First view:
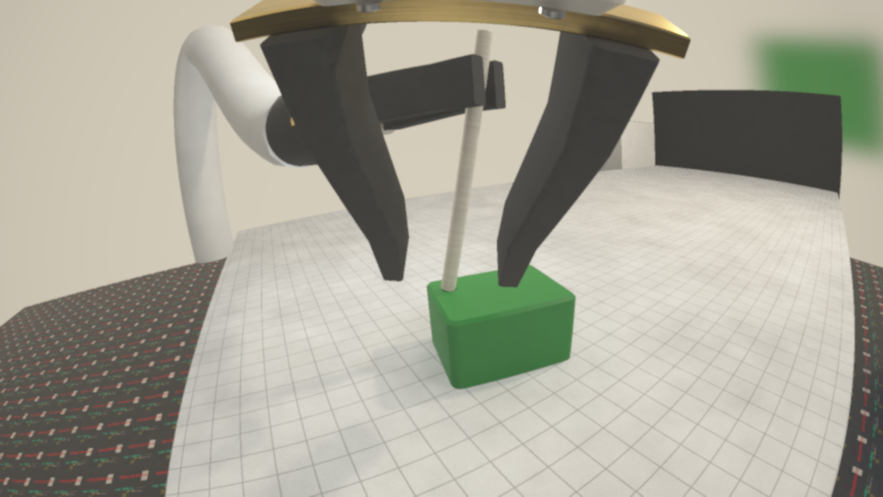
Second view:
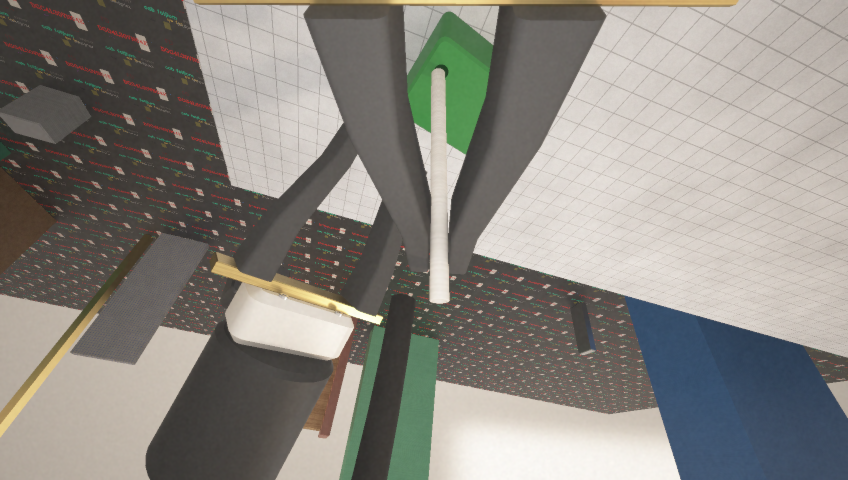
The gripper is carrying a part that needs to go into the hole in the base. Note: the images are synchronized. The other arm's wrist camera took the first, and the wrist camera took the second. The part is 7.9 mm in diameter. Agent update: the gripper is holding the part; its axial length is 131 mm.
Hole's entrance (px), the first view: [449, 288]
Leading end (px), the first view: [448, 287]
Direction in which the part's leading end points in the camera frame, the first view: [-0.12, 0.92, 0.37]
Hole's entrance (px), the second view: [441, 71]
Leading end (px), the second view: [438, 74]
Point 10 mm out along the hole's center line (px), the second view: [440, 80]
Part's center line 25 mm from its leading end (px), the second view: [438, 106]
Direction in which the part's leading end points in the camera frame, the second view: [0.02, -0.91, 0.42]
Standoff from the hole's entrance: 1.5 mm
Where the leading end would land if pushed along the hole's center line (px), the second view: [438, 73]
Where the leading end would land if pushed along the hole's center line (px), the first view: [448, 290]
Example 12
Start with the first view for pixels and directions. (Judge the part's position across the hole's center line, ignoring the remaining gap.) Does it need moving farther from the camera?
Yes.
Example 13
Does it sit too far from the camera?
No.
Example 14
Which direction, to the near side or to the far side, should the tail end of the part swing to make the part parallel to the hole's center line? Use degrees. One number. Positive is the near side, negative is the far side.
-5
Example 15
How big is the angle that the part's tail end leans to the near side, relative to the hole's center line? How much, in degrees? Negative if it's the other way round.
+5
